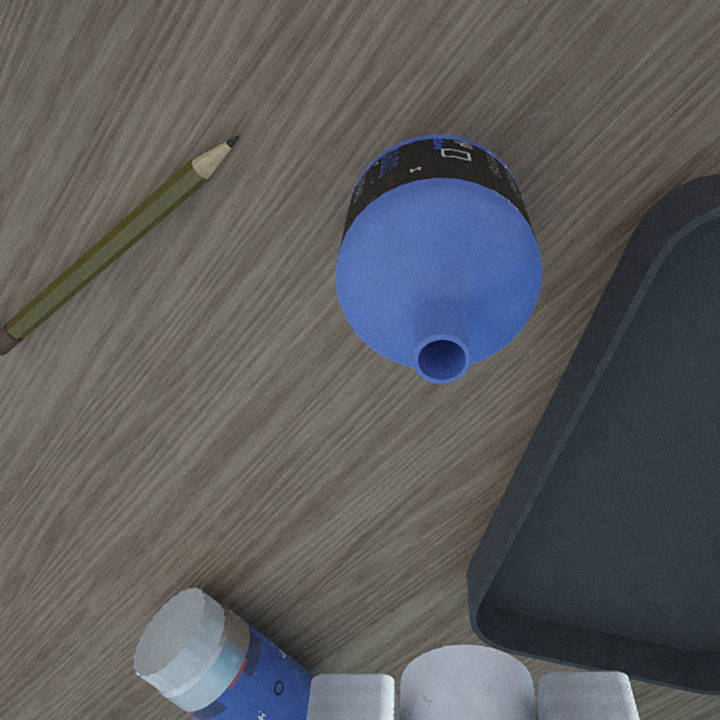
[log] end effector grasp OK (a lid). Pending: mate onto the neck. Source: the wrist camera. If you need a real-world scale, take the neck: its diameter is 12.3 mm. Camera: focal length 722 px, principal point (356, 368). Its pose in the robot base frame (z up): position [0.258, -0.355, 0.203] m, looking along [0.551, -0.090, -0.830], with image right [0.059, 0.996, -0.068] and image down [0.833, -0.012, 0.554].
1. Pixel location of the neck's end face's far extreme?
(443, 384)
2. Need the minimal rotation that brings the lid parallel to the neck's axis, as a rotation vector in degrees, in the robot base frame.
[0, 0, 0]
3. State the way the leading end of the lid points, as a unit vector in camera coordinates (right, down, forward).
[0.07, -0.55, 0.83]
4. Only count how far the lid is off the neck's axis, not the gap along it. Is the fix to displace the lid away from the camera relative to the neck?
Yes
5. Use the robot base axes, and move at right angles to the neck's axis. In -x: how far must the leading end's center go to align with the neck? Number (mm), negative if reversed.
-1
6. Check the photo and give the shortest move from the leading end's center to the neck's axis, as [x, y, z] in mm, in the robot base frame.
[0.7, -0.7, 0.0]
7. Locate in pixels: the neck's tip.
(441, 360)
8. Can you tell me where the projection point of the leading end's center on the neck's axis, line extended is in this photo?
(459, 686)
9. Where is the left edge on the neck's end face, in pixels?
(412, 361)
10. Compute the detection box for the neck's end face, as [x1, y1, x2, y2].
[412, 335, 471, 384]
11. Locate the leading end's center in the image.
(465, 683)
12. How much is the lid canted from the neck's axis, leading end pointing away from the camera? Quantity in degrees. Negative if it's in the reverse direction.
0.0
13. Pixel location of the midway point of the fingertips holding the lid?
(467, 714)
